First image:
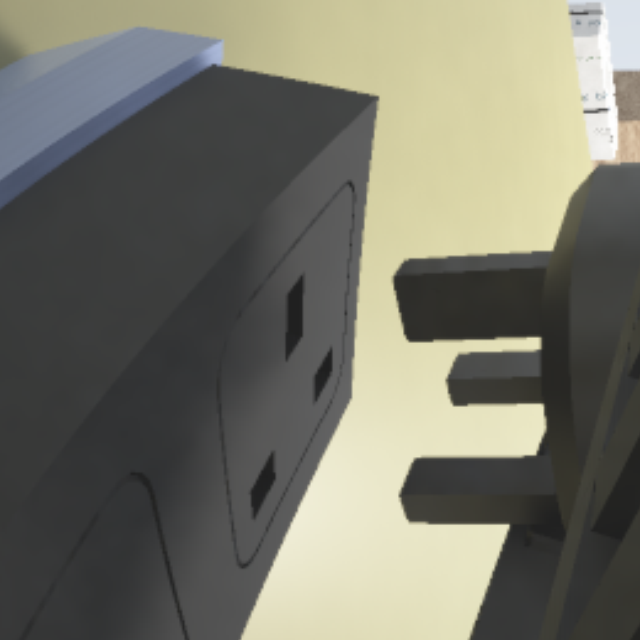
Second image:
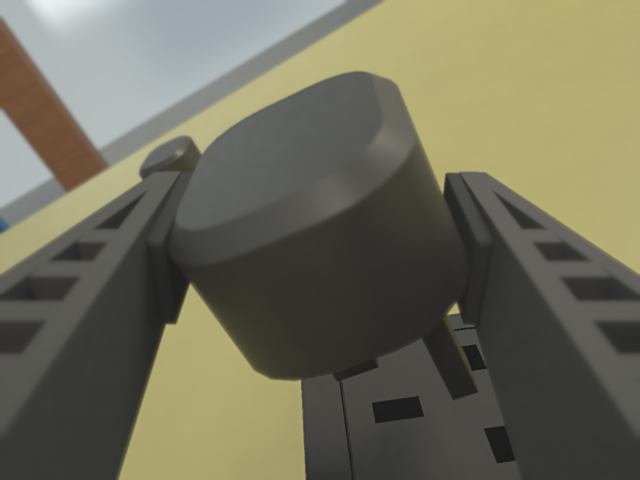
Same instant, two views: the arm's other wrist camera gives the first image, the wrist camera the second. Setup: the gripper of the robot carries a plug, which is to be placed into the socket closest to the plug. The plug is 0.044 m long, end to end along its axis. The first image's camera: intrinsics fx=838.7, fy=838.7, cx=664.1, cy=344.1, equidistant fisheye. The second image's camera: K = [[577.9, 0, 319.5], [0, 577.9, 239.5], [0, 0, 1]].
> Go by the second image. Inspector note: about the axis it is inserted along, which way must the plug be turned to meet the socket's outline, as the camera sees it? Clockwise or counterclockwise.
counterclockwise
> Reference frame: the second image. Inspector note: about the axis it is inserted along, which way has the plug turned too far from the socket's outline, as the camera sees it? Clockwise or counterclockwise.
clockwise
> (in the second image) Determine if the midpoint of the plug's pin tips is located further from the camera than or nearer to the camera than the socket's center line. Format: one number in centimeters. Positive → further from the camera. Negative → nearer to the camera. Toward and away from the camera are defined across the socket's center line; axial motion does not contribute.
-0.28
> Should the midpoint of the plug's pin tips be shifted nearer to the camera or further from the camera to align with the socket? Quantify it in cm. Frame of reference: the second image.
Further, 0.28 cm
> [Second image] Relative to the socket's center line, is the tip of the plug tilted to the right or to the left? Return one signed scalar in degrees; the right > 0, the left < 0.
+18
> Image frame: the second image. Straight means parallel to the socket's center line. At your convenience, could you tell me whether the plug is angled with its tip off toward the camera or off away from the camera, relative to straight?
Away
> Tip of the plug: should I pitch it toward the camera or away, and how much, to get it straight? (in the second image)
Toward, 3°
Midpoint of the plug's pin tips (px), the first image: [415, 360]
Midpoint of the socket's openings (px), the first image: [294, 367]
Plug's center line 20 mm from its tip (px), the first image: [592, 354]
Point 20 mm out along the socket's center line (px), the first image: [451, 407]
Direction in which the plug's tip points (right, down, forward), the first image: [-1.00, 0.04, 0.04]
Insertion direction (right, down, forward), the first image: [-0.96, -0.23, -0.13]
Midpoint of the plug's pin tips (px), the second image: [397, 354]
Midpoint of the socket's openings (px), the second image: [436, 403]
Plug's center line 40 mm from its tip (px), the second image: [294, 165]
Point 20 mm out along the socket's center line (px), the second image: [433, 322]
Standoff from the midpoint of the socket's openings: 1.54 cm
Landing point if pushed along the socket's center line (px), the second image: [402, 415]
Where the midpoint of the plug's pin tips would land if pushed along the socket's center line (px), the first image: [289, 329]
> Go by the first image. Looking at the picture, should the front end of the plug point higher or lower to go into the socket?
higher
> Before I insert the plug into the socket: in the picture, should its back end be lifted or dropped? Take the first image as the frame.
Dropped
